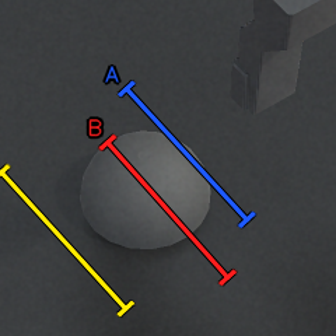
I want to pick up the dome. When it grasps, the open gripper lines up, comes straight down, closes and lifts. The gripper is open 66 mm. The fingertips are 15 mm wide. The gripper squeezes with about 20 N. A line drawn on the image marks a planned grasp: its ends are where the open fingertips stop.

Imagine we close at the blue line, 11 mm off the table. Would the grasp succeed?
No.
